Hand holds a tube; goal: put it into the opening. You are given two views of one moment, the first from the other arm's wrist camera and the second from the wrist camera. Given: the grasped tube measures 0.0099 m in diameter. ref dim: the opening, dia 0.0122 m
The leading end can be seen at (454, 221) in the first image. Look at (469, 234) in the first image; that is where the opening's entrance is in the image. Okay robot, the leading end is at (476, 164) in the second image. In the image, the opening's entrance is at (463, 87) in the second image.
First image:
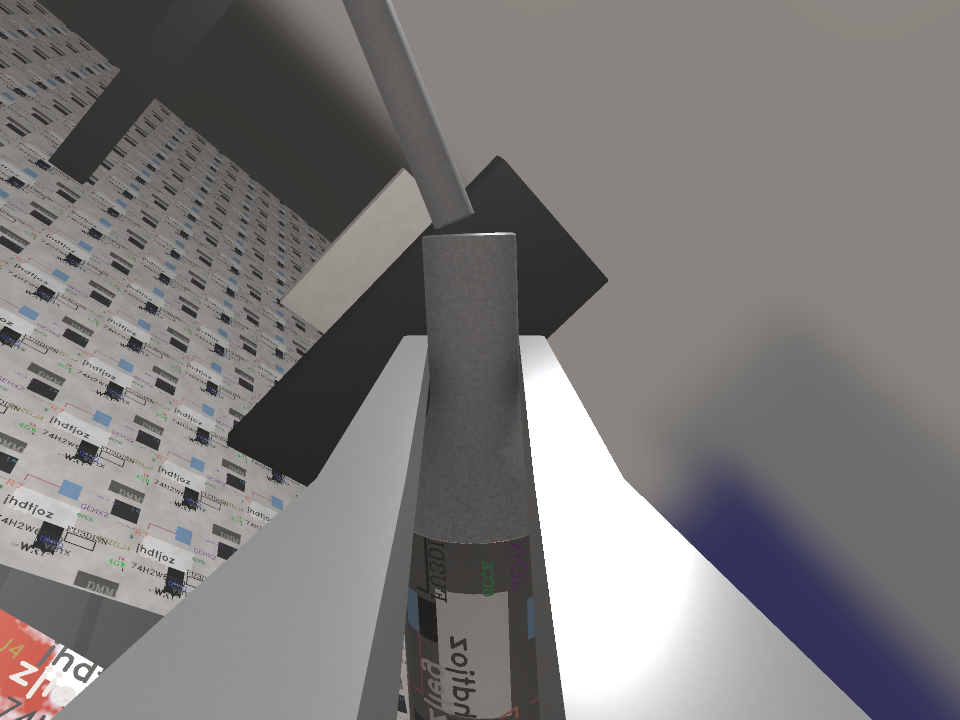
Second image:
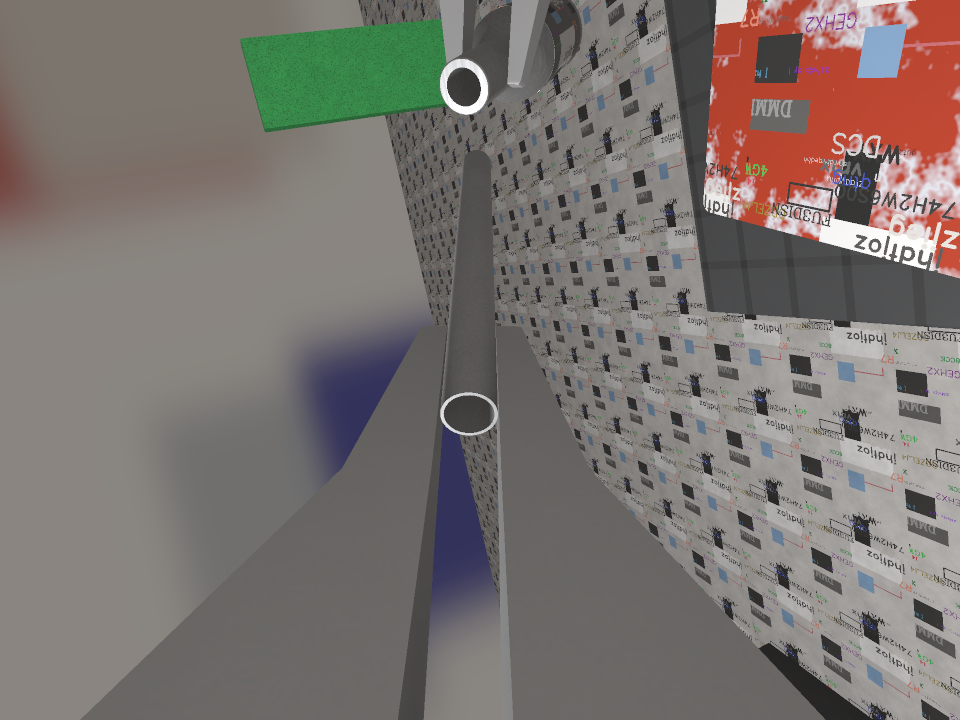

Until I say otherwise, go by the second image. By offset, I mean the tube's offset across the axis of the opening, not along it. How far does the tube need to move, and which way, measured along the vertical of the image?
23.9 mm toward the top

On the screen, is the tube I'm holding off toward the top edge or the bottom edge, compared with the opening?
bottom

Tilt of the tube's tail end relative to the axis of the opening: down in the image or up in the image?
Up

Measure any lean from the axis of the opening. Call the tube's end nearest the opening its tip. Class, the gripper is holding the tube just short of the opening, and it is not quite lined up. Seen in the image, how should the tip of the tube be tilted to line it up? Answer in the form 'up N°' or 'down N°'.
up 2°

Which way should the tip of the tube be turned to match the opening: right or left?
Right

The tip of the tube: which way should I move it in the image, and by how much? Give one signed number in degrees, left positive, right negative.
-20°
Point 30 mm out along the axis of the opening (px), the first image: (462, 67)
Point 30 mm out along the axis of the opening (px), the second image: (427, 111)
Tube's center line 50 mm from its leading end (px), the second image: (474, 222)
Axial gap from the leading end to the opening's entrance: 3.8 mm
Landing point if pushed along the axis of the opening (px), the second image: (480, 160)
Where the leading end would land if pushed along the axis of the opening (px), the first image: (455, 237)
